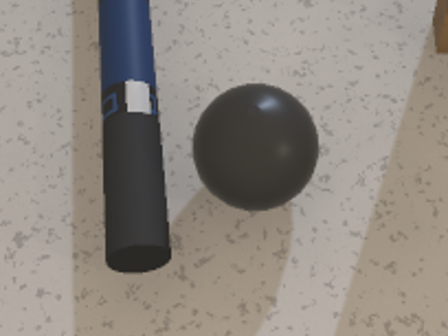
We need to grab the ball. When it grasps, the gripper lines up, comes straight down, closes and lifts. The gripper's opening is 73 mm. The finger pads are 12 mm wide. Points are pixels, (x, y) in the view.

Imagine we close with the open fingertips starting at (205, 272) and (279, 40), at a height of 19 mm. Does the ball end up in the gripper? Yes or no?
Yes
